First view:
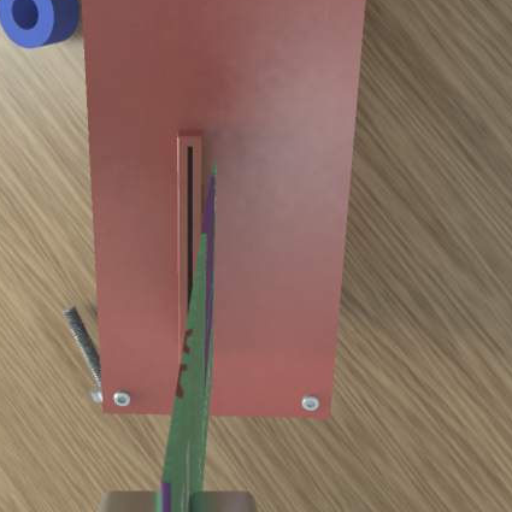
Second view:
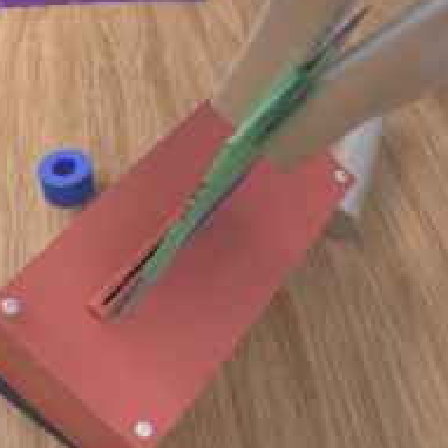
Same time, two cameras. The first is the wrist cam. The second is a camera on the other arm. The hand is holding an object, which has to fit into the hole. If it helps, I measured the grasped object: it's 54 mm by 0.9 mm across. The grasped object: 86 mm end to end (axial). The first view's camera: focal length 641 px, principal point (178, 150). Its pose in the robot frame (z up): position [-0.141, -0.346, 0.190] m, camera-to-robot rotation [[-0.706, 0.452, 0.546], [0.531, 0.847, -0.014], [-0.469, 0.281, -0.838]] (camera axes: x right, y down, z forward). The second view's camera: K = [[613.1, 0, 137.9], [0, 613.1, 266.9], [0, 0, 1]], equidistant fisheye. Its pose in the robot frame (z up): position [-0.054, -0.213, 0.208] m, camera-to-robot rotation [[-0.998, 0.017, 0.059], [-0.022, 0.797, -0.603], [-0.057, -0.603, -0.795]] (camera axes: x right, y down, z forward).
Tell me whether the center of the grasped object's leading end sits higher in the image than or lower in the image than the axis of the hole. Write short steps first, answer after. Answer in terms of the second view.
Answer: Tip at (171, 259), hole at (162, 241)
Gap along the axis ≈ 1.7 mm
Pushed straight in, it lands at (169, 261)
Its miss has a component of 18.8 px down in the image
Scale that way ≈ 3.2 px/mm
Offset = 18.8 / 3.2 = 5.9 mm
=> lower
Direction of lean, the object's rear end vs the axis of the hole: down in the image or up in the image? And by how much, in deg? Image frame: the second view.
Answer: up, 2 degrees
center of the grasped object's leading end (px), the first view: (212, 274)
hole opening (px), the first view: (189, 257)
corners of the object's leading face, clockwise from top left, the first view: (212, 170), (216, 170), (212, 367), (209, 367)
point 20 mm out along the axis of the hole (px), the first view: (187, 304)
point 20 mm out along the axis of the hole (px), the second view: (187, 212)
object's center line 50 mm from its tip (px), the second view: (237, 167)
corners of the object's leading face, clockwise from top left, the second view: (219, 204), (222, 206), (115, 322), (113, 319)
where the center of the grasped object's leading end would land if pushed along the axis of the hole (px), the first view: (212, 270)
